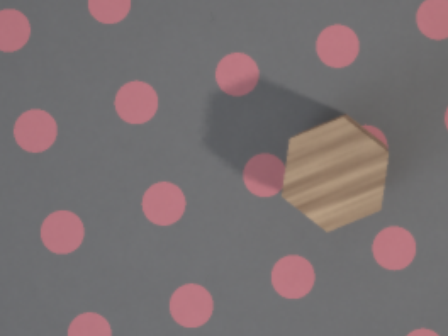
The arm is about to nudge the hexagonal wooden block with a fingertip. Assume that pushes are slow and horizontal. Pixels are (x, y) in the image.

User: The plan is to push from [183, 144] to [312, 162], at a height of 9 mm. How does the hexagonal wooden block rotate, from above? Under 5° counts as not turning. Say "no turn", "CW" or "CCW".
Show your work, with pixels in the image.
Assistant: In the image, it goes mostly right.
The center of mass is at [337, 168].
The push's line passes through the center of mass.
Pushing right, through the center of mass, slides it with almost no turn.
Answer: no turn
